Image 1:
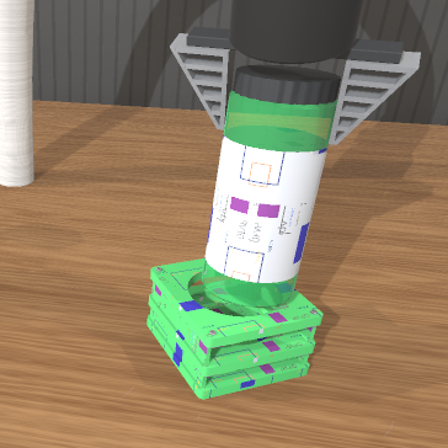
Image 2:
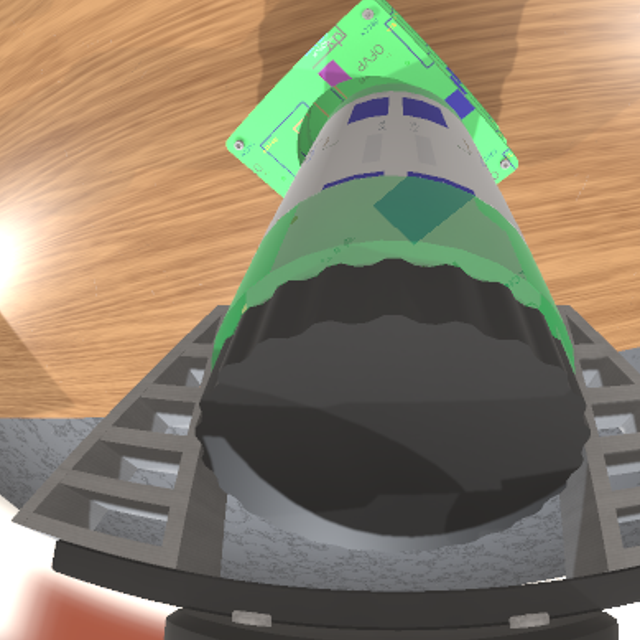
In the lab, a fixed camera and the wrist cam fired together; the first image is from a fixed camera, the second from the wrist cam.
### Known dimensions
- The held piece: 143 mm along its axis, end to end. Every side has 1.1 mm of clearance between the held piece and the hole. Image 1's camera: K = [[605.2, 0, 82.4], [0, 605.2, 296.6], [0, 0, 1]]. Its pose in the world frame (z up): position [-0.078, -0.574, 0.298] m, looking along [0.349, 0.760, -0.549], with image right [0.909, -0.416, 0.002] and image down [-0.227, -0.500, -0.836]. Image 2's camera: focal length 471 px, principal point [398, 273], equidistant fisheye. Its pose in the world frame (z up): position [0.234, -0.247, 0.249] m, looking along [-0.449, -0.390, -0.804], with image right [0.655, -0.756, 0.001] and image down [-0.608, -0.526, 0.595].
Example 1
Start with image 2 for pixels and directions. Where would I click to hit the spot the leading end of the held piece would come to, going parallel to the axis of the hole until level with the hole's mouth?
[394, 153]

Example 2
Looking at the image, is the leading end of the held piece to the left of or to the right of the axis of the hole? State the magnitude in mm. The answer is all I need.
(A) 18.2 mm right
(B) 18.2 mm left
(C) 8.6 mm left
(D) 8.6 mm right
D

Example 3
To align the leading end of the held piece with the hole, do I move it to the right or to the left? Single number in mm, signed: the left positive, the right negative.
8.6

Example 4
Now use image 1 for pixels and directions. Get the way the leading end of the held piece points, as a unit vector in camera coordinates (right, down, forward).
[-0.04, 0.87, 0.49]

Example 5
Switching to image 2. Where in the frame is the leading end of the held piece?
[394, 158]

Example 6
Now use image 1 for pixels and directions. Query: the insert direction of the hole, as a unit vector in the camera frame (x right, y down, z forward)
[0.00, 0.84, 0.55]

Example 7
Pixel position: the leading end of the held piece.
[246, 286]

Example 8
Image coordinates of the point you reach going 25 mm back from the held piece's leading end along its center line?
[252, 254]

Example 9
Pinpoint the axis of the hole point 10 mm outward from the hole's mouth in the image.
[235, 278]

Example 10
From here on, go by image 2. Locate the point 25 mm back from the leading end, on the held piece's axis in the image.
[394, 180]

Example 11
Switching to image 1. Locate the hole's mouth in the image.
[233, 290]

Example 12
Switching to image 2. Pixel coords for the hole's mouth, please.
[373, 151]

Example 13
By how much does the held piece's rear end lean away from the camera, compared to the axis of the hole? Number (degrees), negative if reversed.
-4

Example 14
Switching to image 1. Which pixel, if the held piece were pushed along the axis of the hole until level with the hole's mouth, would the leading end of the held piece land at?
[245, 293]

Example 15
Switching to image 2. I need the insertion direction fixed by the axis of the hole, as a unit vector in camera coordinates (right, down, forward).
[0.00, -0.59, 0.80]
